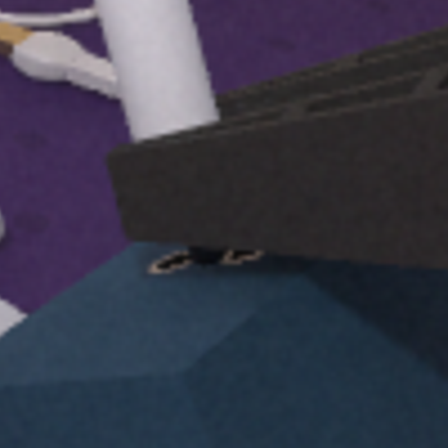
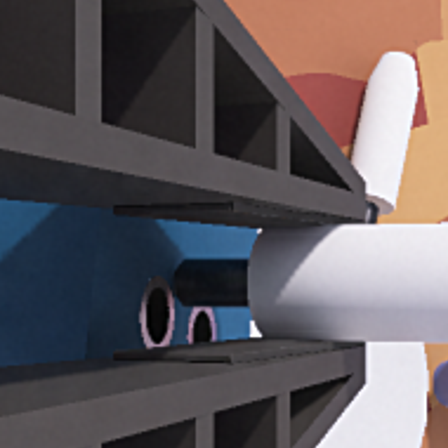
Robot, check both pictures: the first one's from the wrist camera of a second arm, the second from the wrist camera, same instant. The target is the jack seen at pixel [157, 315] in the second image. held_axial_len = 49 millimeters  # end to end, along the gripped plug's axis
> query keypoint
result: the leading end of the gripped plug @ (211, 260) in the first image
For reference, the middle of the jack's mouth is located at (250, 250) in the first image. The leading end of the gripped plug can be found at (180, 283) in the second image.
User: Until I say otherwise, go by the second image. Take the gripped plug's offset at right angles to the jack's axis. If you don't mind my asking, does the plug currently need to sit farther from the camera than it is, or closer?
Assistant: closer
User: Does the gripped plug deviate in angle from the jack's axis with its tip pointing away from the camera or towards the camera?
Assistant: away
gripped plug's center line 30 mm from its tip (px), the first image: (156, 54)
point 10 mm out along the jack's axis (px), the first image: (226, 184)
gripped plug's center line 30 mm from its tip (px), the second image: (440, 283)
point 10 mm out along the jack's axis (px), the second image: (244, 316)
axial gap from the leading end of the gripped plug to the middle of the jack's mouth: 0.8 mm
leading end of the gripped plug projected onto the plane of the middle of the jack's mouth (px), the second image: (174, 283)
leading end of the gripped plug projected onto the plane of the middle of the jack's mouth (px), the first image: (212, 265)
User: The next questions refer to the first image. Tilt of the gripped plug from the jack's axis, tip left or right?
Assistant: left
